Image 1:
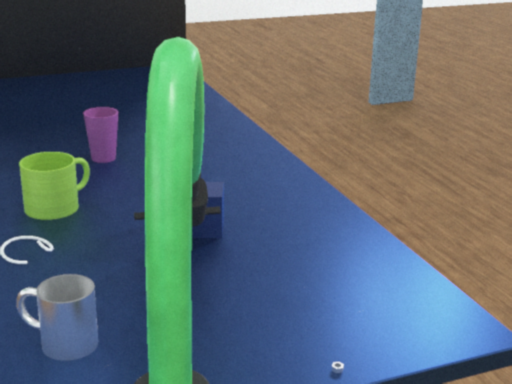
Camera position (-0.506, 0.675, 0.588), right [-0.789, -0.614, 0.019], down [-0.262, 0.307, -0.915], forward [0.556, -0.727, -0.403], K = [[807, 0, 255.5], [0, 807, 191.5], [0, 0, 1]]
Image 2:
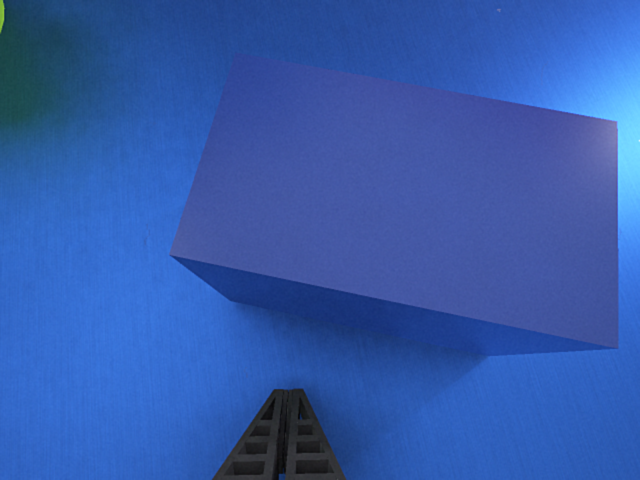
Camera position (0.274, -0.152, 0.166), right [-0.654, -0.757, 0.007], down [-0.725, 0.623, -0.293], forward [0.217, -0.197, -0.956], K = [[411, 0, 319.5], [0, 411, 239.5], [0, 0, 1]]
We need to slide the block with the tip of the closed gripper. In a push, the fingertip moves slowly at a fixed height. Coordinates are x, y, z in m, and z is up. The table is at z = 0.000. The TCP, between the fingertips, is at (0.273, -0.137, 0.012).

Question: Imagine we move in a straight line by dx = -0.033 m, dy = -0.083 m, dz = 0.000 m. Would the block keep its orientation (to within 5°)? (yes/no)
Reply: no

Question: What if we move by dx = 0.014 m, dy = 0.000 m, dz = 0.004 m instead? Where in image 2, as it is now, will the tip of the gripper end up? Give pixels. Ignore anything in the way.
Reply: (262, 365)

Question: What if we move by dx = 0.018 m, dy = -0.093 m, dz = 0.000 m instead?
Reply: (437, 200)

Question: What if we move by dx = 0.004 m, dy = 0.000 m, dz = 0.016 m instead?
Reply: (278, 390)
